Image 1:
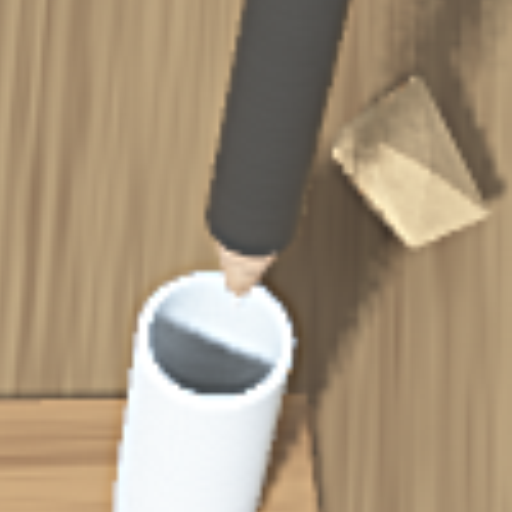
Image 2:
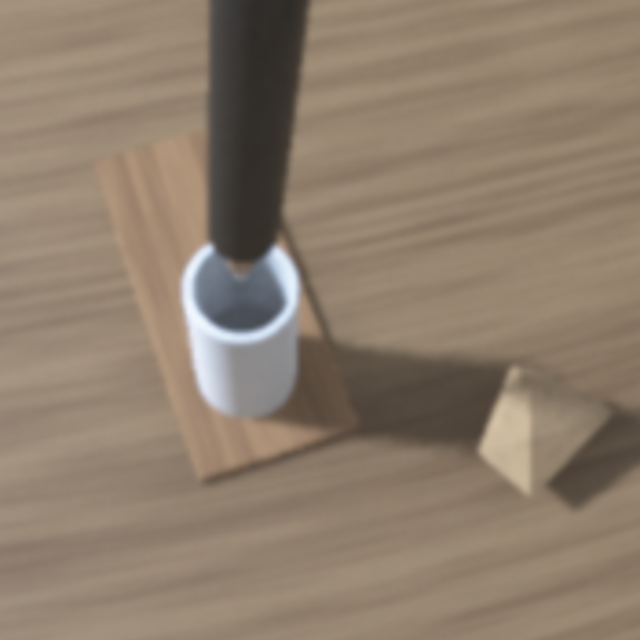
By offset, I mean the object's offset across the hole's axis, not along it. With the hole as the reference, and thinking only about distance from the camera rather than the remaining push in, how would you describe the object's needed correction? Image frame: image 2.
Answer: Further from the camera
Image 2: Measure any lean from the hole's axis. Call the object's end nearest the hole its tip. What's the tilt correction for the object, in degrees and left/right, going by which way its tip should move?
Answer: 3° right
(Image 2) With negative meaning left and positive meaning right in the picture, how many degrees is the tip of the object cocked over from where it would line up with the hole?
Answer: -3°
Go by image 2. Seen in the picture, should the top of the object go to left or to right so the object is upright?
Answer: left
